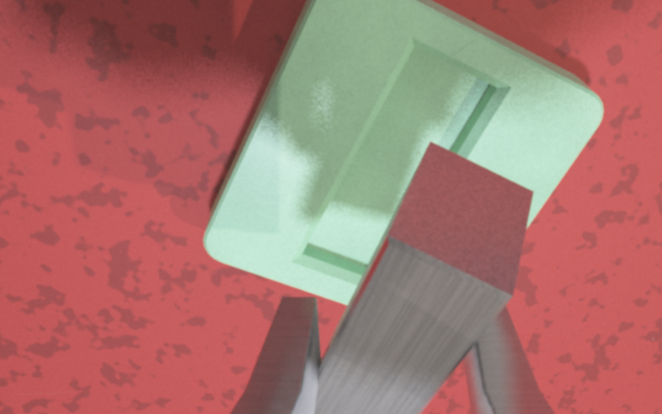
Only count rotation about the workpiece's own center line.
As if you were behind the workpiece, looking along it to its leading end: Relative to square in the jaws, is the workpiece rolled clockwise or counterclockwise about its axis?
clockwise
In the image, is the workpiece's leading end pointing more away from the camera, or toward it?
away
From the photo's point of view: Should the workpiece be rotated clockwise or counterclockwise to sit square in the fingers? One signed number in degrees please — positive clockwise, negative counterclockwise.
-20
